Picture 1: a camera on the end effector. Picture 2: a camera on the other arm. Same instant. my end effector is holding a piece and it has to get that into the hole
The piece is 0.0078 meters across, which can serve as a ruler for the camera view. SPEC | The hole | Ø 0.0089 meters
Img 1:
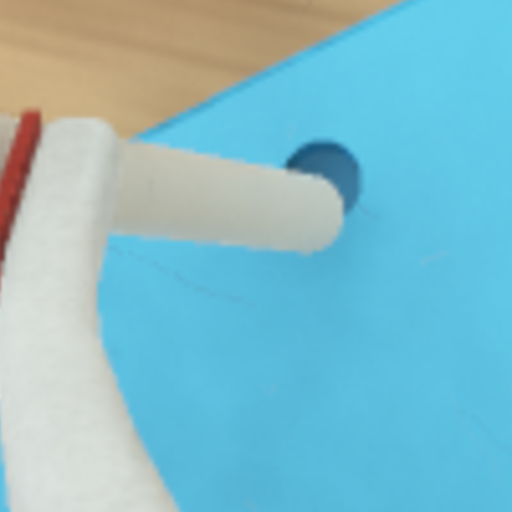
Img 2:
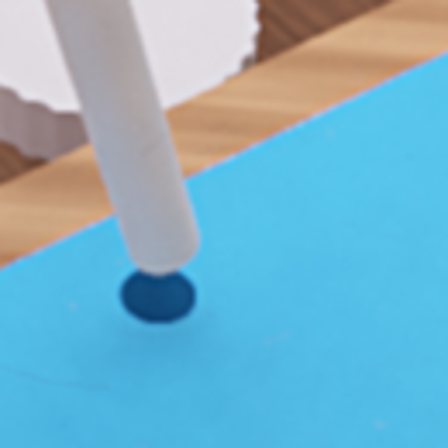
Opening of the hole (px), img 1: [321, 181]
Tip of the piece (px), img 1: [308, 213]
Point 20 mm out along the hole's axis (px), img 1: [311, 164]
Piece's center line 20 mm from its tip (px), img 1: [242, 204]
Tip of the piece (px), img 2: [164, 244]
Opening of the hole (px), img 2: [158, 295]
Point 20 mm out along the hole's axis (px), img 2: [168, 164]
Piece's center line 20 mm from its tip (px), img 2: [123, 113]
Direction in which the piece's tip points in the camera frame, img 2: [0.21, 0.48, 0.85]
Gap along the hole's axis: 12.7 mm
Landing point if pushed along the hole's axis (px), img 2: [158, 324]
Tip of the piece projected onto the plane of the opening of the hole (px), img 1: [314, 222]
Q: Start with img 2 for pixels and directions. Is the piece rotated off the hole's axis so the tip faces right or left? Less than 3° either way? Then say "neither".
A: Right
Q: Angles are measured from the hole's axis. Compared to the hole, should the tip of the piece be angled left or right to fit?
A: Left.
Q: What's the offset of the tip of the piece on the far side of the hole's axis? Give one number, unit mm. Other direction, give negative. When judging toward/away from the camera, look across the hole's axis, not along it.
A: -4.4
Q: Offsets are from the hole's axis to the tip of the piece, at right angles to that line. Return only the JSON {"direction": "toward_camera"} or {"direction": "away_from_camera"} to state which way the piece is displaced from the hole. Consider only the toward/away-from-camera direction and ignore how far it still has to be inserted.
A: {"direction": "toward_camera"}
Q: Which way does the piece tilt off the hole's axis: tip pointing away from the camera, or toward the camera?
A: Away
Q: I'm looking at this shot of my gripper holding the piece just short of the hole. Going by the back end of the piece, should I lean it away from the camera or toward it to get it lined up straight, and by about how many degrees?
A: Away from the camera, 5°
